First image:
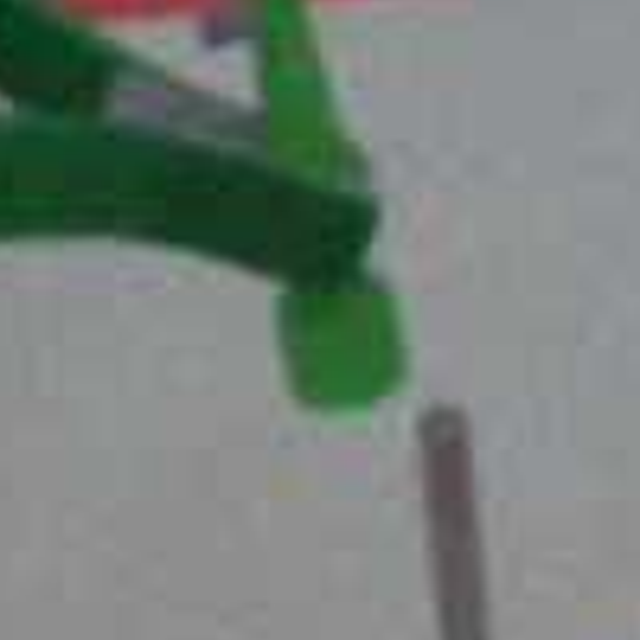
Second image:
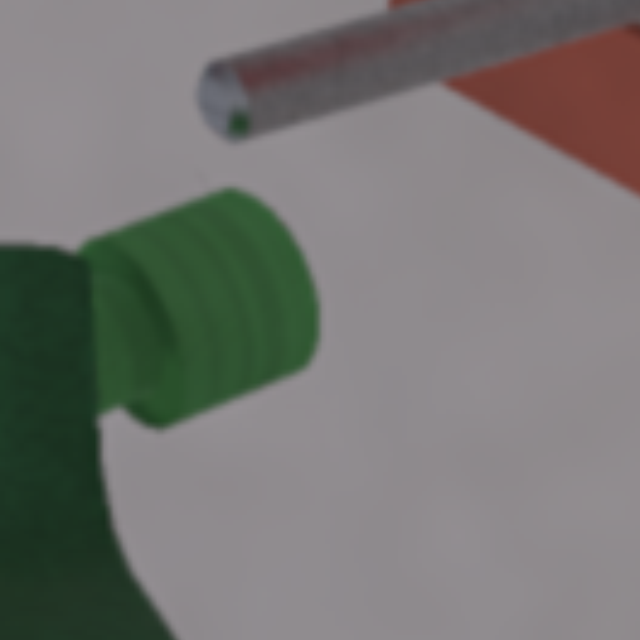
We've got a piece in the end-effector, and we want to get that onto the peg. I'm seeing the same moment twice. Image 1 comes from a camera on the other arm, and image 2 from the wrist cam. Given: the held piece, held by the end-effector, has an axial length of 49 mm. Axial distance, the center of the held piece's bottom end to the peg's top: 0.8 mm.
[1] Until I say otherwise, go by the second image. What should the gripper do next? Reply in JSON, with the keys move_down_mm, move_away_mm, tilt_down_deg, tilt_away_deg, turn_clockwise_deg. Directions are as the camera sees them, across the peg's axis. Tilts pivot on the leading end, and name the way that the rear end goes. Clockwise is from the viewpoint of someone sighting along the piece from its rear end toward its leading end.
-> {"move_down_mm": -12.1, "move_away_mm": 0.1, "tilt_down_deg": -3, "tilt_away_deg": 1, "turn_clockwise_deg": 0}
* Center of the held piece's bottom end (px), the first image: [350, 383]
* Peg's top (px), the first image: [441, 414]
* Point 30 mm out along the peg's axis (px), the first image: [414, 156]
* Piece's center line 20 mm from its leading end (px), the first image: [318, 219]
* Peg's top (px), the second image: [213, 105]
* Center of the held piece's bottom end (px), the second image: [260, 279]
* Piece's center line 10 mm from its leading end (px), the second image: [136, 329]
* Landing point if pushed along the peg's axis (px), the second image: [271, 276]
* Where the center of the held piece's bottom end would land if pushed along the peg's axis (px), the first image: [351, 389]

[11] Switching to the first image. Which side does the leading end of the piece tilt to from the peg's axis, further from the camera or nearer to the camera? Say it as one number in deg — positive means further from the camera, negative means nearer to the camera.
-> -1

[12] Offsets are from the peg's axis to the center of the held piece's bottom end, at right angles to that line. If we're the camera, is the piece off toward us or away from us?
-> away from us
